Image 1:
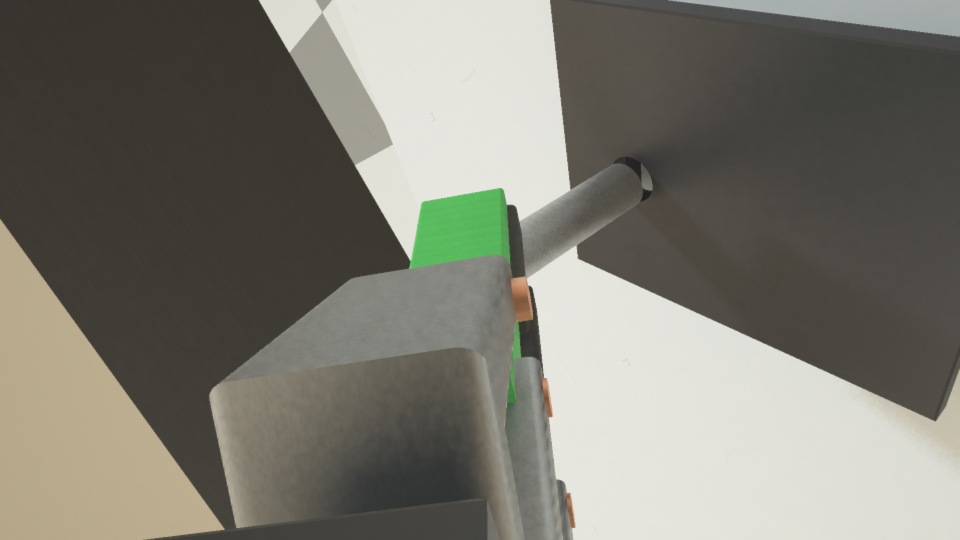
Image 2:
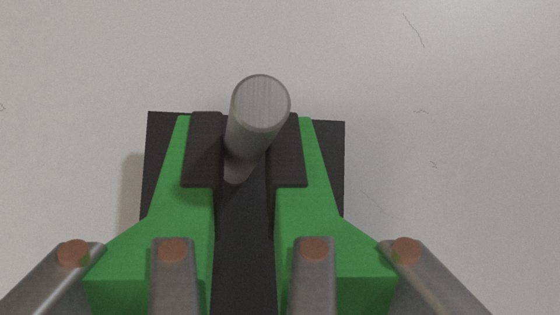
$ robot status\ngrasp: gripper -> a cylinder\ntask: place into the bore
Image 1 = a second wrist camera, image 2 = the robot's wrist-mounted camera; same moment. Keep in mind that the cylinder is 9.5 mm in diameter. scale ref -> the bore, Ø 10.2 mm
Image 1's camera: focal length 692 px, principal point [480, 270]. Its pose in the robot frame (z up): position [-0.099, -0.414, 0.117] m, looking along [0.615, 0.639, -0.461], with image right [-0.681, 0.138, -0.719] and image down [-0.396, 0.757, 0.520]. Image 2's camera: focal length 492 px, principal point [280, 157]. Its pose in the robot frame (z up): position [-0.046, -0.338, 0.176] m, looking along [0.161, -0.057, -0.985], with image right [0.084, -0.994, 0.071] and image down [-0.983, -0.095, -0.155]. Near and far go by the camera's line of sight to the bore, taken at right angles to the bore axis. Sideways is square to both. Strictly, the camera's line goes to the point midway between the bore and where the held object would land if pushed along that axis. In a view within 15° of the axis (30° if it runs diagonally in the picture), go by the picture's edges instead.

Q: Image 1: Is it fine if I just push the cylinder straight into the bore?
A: No. Swing the cylinder's tail end 3° down in the image and 3° away from the camera, pivoting on its tip. Then guide it straight in.
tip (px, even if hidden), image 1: [625, 184]
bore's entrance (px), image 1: [631, 179]
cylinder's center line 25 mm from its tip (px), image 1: [540, 238]
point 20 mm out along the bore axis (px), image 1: [566, 227]
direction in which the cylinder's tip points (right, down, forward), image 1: [0.73, -0.46, 0.50]
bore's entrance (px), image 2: [235, 170]
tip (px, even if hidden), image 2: [235, 169]
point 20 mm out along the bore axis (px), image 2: [234, 160]
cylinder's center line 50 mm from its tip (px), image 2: [247, 138]
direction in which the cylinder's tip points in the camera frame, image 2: [-0.14, 0.15, 0.98]
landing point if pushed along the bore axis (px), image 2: [235, 170]
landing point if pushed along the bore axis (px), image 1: [631, 179]

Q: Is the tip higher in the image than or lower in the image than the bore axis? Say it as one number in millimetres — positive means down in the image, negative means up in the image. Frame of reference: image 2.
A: 0.0
